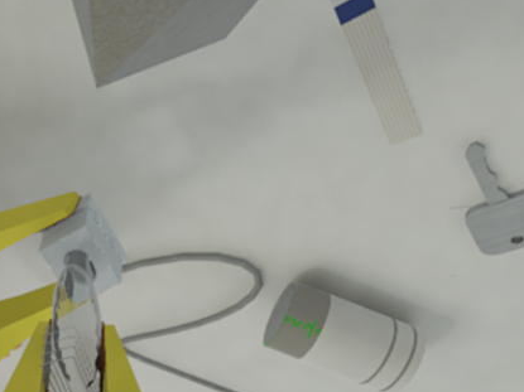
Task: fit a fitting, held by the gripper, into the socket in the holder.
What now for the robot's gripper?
Turn the fitting 13.0° counterclockwise, as seen from its back end. Move the fitting 0.16 cm farther from the camera. Then guide it straight in.

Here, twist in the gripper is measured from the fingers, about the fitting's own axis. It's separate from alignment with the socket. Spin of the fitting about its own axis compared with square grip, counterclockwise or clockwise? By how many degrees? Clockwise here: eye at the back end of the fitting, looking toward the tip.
Counterclockwise, 20.7°

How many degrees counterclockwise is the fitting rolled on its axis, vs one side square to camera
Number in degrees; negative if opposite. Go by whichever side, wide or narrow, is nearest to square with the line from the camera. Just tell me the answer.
+20.5

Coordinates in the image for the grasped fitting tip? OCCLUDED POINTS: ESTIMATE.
x=80, y=267

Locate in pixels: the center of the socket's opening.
x=80, y=267

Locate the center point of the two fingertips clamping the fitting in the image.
x=75, y=342

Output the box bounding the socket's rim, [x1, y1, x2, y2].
[65, 250, 96, 283]

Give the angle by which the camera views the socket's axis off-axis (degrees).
26.8°

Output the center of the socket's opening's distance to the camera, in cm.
19.0 cm

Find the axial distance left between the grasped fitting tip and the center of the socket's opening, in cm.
0.28 cm

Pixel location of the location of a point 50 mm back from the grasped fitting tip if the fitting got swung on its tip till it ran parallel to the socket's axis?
x=70, y=358

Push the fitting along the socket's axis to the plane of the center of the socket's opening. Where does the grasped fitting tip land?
x=80, y=263
